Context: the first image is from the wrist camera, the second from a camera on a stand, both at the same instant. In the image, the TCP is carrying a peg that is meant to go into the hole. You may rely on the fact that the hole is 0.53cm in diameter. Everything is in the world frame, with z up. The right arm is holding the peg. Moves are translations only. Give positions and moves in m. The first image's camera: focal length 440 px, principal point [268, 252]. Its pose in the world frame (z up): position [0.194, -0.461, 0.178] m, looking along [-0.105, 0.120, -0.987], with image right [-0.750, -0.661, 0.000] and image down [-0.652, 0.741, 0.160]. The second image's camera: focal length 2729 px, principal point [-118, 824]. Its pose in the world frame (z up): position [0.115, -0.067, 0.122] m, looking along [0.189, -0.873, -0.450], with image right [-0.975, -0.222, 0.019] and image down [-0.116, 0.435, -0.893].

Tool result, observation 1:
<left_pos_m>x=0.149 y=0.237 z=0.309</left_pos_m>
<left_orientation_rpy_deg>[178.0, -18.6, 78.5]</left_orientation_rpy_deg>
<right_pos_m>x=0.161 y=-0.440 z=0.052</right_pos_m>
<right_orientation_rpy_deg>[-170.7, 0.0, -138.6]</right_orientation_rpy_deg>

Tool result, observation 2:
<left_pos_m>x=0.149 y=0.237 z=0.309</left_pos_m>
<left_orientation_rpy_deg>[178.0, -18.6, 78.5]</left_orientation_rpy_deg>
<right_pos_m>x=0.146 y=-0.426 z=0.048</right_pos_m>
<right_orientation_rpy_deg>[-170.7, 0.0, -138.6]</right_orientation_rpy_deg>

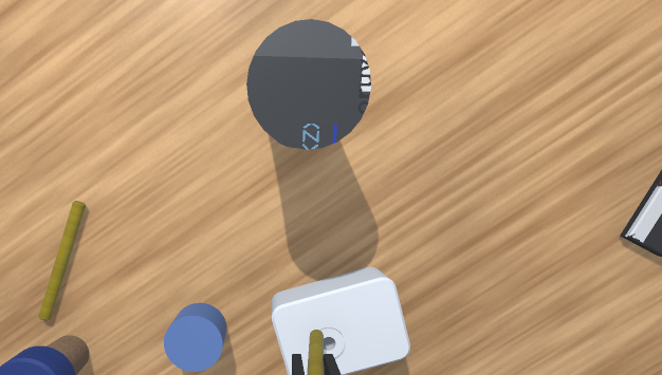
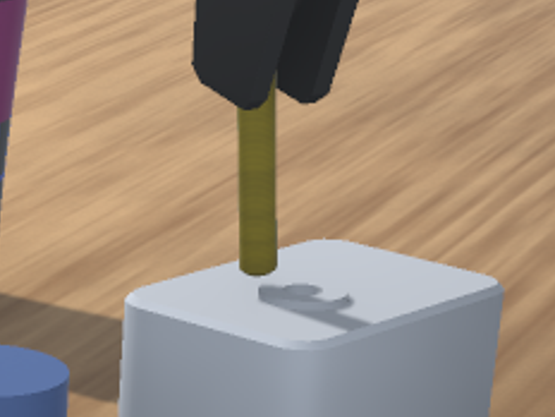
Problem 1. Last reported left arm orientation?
[178.0, -18.6, 78.5]
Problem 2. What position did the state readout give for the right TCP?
x=0.146 y=-0.426 z=0.048
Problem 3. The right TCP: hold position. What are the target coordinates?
x=0.146 y=-0.426 z=0.048
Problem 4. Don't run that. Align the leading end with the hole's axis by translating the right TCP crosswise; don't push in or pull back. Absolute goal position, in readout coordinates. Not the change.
x=0.140 y=-0.426 z=0.048
